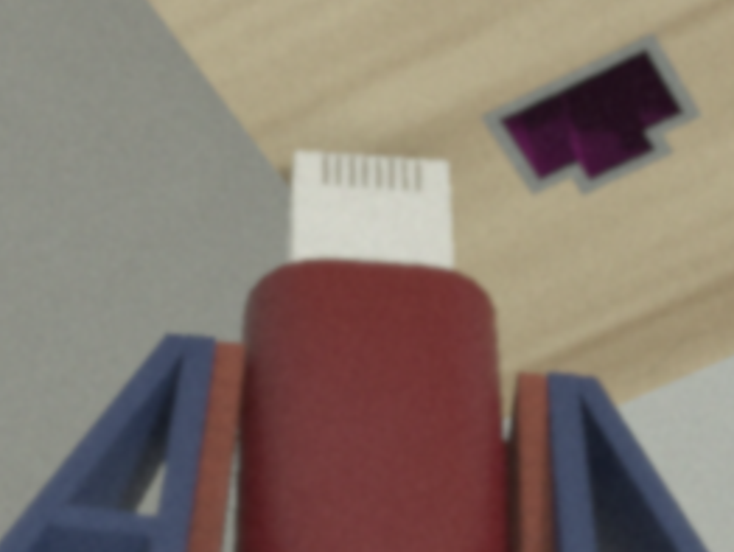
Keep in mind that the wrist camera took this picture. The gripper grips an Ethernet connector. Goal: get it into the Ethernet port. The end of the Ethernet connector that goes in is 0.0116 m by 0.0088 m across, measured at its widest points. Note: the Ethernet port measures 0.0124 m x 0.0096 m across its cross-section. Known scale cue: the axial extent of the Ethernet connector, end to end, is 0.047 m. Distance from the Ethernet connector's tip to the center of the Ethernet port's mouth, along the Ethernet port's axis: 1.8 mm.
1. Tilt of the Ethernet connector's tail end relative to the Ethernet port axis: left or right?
left
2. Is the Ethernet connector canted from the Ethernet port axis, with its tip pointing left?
no
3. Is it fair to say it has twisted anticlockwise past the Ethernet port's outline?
No
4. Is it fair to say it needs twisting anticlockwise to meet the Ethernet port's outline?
Yes
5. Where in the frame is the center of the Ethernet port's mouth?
(591, 115)
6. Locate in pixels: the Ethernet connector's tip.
(367, 187)
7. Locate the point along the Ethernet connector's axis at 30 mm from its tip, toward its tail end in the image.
(370, 471)
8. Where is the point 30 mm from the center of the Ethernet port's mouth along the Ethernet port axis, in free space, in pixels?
(668, 388)
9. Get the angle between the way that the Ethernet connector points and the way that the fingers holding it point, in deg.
10°
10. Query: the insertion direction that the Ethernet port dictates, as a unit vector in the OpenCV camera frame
[-0.06, -0.68, 0.73]
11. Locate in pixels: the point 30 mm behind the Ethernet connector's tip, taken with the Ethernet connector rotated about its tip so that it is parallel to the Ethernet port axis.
(416, 468)
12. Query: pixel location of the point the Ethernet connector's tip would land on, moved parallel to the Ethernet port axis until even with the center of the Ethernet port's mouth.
(364, 172)
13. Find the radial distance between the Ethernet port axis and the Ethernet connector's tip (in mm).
17.8 mm
